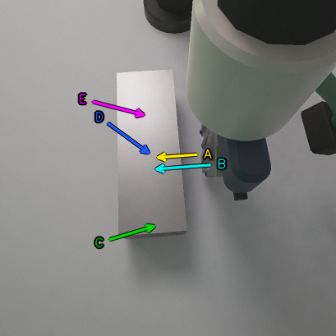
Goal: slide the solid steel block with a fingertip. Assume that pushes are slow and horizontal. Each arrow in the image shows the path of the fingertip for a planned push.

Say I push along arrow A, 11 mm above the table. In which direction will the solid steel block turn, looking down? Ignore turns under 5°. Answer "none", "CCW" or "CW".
none
